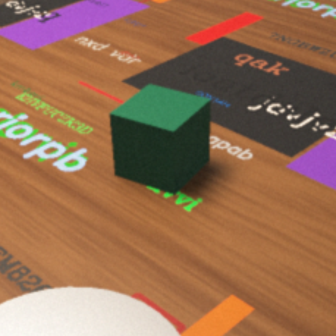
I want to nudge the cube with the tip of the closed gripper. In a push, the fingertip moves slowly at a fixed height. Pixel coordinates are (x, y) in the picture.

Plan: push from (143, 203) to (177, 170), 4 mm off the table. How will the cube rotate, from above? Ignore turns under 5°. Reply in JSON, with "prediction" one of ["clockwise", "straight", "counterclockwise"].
{"prediction": "counterclockwise"}
